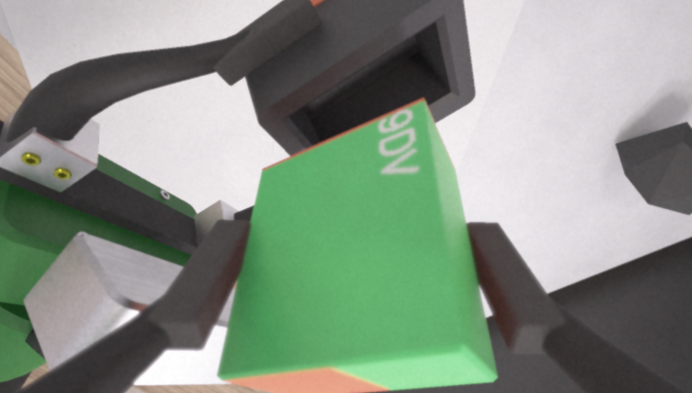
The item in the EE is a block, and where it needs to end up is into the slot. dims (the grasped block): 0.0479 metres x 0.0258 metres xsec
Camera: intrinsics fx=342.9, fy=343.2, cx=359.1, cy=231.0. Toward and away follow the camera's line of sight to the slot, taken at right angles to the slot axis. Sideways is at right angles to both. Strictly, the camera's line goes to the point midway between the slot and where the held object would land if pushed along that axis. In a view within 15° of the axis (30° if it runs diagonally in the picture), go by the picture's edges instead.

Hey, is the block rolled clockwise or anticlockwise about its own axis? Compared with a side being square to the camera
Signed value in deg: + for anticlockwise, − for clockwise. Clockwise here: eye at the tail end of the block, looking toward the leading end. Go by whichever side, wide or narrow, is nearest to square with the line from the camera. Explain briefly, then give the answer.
Across its leading end, its midline runs from [293, 191] to [437, 136]
Square to the camera, that would run from [277, 165] to [440, 167]
So it's rolled about 29° anticlockwise
Answer: 29
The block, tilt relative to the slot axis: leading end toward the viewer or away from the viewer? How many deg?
away, 9°
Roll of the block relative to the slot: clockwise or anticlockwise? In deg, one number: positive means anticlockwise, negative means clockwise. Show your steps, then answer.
Across its leading end, its midline runs from [293, 191] to [437, 136]
Matched to the slot, that would run from [289, 187] to [439, 141]
So it's rolled about 5° anticlockwise
Answer: 5
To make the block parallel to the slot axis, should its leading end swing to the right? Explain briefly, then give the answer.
Leading end at [358, 166]
50 mm back along its center line: [356, 346]
If it were straight, that would be at [437, 334]
The difference has a component of 72.6 px to the left
At about 4.76 px/mm, that's 72.6 / 4.76 = 15.3 mm
Its tail end leans asin(15.3 / 50) = 18° that way, so its leading end points to the right
Answer: no
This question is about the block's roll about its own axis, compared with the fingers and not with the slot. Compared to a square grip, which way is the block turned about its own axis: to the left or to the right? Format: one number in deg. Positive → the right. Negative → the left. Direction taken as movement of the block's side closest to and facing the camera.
-29
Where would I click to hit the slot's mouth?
[377, 107]
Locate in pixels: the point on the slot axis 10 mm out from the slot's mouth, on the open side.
[389, 128]
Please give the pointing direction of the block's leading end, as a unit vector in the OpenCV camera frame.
[0.01, -0.83, 0.55]
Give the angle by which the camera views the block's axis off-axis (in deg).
46°
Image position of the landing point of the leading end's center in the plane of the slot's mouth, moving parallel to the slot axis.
[336, 119]
